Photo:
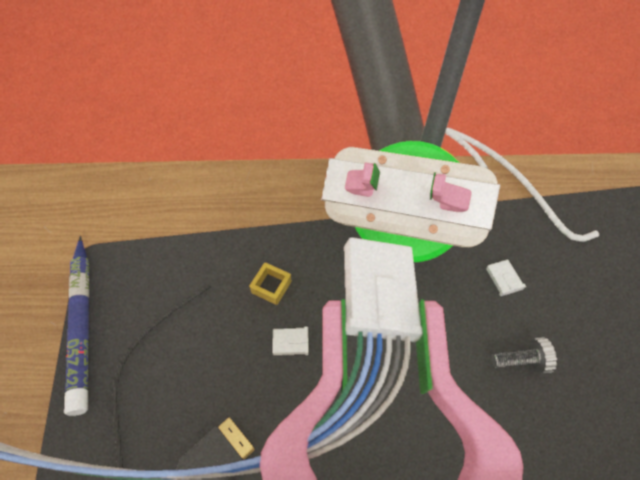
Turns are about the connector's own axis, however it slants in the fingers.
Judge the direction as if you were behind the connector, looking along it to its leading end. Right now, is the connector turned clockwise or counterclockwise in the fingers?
clockwise
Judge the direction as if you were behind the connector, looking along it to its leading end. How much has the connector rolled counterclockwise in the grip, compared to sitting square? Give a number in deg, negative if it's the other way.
-15.1
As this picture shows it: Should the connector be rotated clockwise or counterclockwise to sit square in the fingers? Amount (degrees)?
counterclockwise, 15.1 deg
